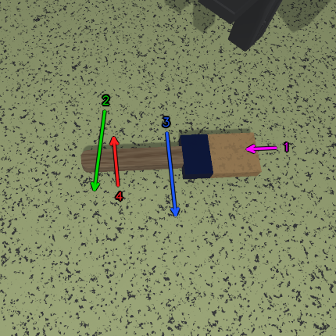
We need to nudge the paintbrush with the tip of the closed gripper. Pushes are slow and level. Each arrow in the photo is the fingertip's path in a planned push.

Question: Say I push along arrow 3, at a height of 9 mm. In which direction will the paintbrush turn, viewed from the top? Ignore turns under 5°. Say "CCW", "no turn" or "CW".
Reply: CCW
